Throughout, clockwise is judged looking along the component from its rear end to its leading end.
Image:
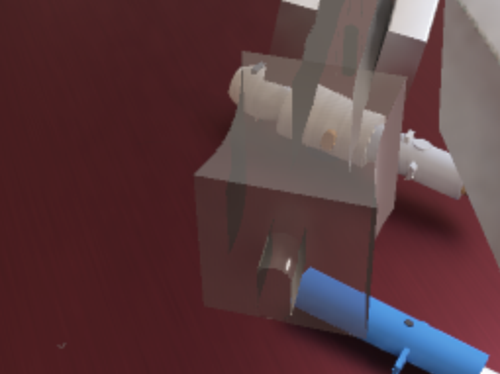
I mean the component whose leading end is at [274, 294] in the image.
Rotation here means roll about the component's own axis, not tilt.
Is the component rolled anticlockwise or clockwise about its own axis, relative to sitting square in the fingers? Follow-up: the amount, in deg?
10° clockwise
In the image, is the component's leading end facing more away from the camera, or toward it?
toward
